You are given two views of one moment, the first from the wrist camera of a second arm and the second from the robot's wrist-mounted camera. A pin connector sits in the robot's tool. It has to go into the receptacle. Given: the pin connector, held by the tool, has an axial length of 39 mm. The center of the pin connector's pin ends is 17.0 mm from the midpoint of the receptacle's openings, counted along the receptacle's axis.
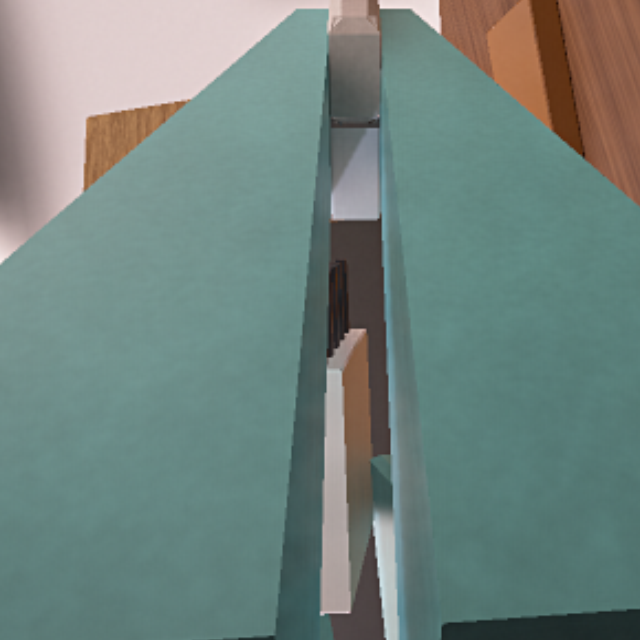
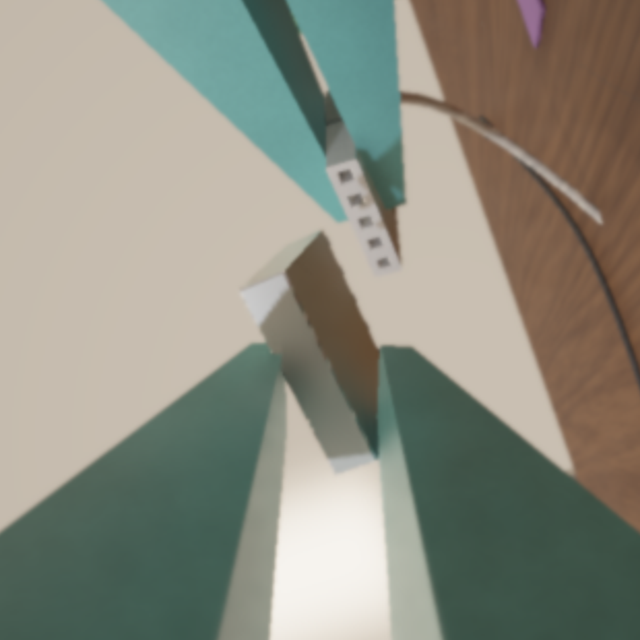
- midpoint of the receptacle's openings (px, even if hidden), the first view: (355, 162)
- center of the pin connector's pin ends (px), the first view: (330, 267)
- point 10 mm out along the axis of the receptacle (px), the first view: (356, 227)
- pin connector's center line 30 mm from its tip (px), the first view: (338, 494)
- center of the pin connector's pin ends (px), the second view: (351, 299)
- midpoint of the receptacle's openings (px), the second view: (366, 222)
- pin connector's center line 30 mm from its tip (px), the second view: (322, 356)
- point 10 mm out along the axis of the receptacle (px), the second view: (368, 261)
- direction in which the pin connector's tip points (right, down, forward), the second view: [0.03, -0.42, 0.91]
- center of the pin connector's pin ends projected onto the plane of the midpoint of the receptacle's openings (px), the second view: (349, 231)
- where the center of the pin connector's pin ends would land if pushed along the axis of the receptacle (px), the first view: (327, 159)

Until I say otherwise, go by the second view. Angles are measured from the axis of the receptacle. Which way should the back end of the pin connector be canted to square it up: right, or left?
It should be canted right.

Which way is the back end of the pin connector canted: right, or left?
It's canted left.

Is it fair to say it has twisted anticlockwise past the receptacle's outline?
Yes

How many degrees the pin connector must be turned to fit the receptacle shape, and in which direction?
7° clockwise

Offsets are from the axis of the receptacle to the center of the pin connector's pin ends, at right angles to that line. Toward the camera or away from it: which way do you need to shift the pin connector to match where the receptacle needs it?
Toward

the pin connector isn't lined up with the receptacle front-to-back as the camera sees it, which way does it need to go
forward, toward the camera

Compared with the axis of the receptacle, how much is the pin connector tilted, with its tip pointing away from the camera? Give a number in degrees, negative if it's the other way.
+30

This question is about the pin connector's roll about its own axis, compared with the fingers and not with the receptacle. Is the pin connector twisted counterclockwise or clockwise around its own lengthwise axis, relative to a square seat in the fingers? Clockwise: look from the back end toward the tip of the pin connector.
counterclockwise

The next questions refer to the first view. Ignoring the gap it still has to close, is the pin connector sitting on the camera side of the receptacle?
No
